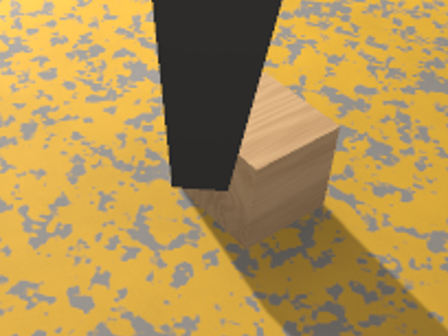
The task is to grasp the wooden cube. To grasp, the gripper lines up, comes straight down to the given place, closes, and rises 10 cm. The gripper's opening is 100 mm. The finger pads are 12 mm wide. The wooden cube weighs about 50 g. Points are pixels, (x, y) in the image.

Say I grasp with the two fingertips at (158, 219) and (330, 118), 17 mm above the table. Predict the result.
It's held firmly, and lifts cleanly.
